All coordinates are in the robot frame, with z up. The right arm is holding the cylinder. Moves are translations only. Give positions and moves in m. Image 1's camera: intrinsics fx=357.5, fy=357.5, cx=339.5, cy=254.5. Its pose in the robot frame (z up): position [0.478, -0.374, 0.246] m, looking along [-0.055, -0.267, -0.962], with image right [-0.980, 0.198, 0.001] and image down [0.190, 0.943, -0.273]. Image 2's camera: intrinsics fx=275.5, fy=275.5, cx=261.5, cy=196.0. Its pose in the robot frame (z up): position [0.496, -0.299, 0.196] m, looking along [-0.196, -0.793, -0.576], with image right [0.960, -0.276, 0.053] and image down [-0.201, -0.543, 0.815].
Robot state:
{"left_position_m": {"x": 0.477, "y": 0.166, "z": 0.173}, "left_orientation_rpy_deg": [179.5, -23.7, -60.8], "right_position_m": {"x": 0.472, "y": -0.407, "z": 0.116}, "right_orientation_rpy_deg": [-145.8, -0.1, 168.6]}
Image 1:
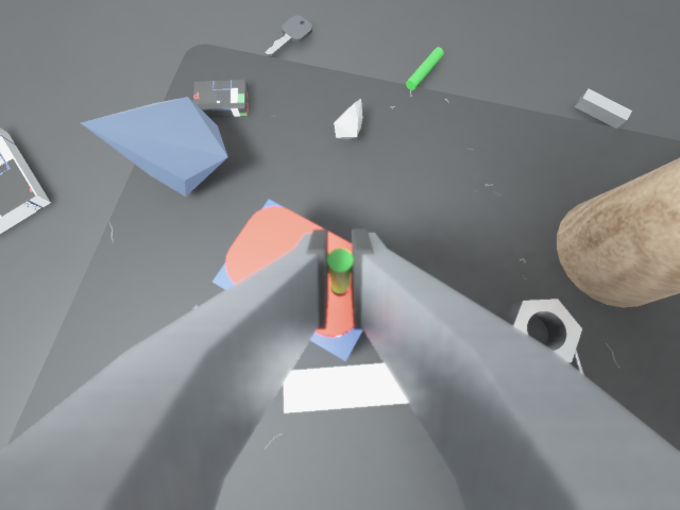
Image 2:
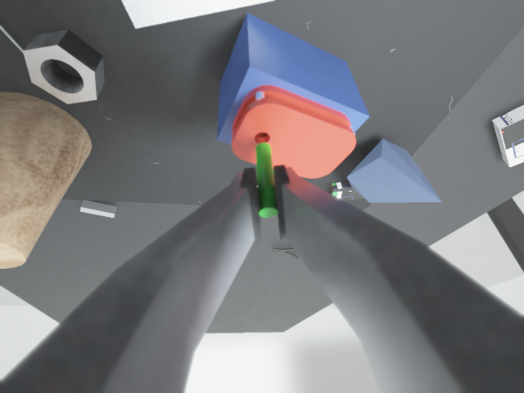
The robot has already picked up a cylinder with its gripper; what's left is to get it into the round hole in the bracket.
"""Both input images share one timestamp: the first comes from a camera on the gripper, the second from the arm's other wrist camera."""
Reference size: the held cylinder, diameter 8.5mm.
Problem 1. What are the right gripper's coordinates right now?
{"x": 0.472, "y": -0.407, "z": 0.116}
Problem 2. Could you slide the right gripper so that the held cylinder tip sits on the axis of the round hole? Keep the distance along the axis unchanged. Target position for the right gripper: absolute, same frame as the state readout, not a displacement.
{"x": 0.472, "y": -0.407, "z": 0.116}
